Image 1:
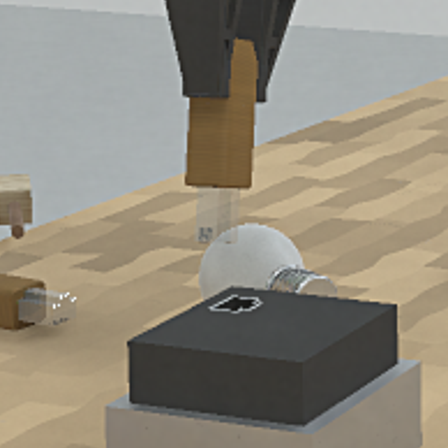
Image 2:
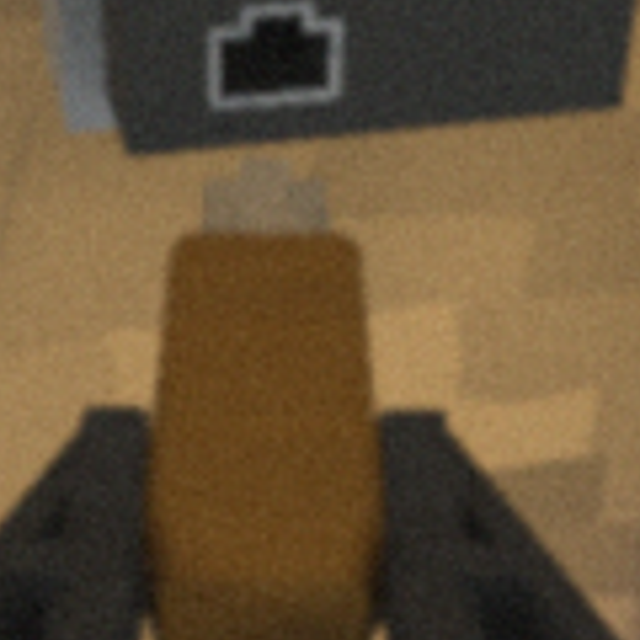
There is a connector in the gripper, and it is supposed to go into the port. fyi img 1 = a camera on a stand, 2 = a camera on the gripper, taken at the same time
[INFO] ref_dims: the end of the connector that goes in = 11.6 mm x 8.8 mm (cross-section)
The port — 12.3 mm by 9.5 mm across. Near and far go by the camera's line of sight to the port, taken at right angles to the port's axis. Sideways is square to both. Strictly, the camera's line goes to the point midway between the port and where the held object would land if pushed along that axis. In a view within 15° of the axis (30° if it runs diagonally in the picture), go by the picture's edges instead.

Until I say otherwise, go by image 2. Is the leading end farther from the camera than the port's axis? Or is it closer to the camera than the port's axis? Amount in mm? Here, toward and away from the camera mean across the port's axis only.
farther, 5.3 mm

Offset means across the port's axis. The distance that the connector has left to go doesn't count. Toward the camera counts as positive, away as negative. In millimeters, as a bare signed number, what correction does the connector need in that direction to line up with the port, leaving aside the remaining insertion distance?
5.3

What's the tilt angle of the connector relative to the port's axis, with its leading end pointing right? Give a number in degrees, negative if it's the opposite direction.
13

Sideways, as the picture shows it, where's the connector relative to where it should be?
Too far left

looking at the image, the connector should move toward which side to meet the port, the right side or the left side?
the right side
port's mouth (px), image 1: (235, 304)
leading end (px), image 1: (215, 242)
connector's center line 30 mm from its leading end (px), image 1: (221, 132)
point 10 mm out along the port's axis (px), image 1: (234, 268)
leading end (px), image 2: (265, 204)
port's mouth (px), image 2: (276, 64)
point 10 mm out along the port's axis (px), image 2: (299, 104)
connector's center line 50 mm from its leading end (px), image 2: (263, 576)
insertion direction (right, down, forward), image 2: [-0.23, -0.46, 0.86]
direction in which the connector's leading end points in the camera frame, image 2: [0.00, -0.50, 0.86]
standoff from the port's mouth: 15.3 mm
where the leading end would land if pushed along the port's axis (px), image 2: (232, 136)
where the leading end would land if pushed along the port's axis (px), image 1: (216, 296)
